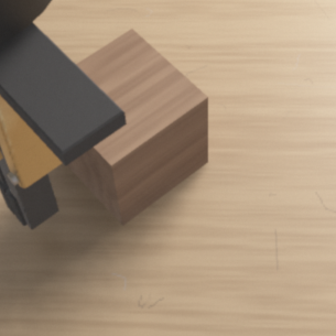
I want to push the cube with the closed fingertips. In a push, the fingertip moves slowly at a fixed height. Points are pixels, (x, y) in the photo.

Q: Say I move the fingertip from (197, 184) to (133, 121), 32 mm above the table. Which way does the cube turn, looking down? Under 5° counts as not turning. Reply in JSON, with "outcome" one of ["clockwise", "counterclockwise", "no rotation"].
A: {"outcome": "no rotation"}
